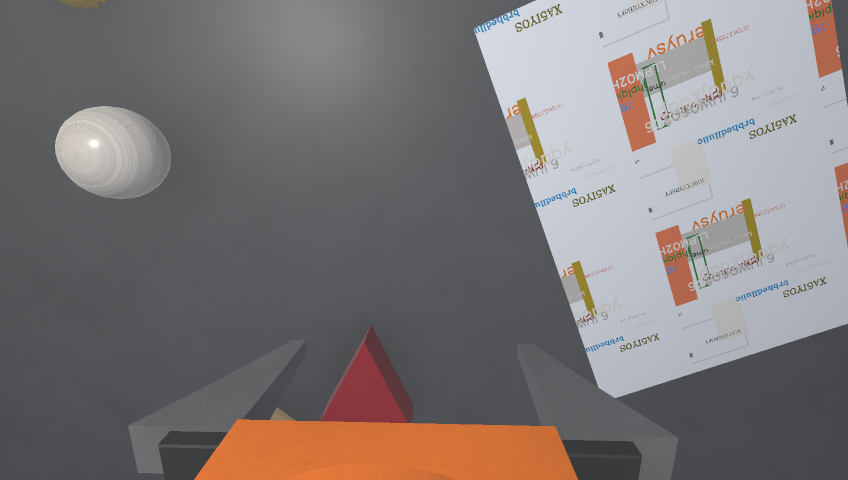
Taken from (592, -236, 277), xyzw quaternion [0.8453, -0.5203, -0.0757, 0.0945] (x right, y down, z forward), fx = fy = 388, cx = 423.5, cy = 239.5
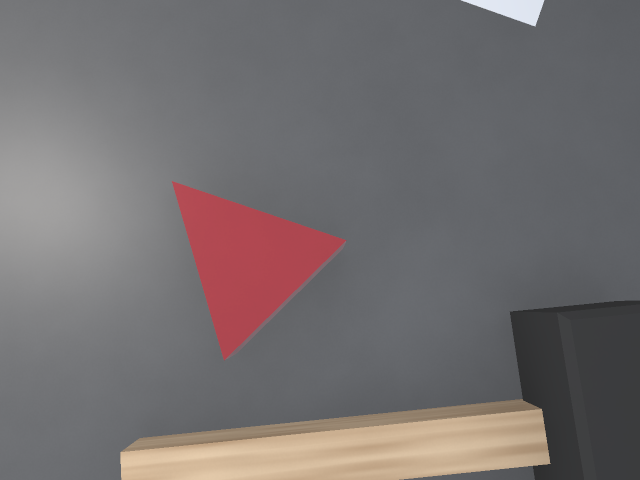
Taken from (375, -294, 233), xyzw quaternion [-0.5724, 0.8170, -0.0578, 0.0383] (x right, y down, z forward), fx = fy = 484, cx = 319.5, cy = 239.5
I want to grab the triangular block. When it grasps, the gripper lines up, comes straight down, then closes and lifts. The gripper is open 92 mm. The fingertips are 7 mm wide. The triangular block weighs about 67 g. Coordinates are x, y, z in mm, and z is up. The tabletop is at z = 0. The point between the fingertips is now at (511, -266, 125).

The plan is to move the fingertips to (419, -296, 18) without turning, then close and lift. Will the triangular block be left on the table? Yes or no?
Yes

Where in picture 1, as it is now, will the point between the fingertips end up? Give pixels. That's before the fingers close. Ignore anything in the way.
(403, 388)
